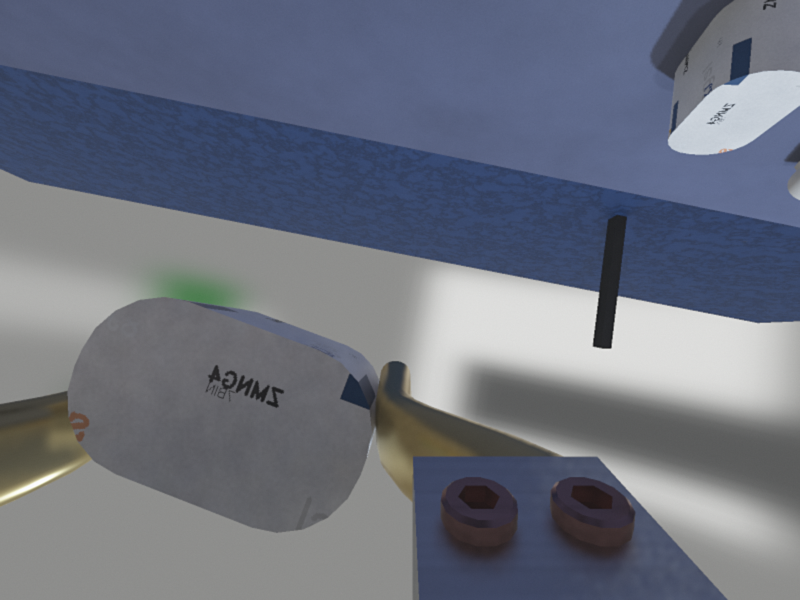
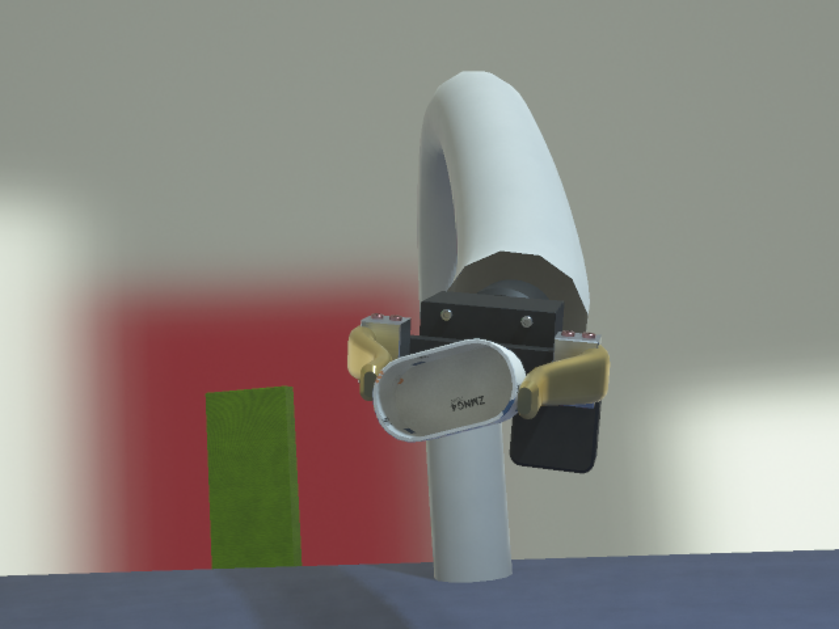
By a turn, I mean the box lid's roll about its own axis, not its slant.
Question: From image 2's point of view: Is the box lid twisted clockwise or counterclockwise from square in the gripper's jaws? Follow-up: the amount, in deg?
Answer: 20.1° counterclockwise
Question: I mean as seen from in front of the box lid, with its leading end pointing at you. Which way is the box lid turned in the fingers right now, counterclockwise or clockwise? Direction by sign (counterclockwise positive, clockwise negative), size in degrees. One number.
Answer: +20.1
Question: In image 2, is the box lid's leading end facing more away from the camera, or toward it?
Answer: toward
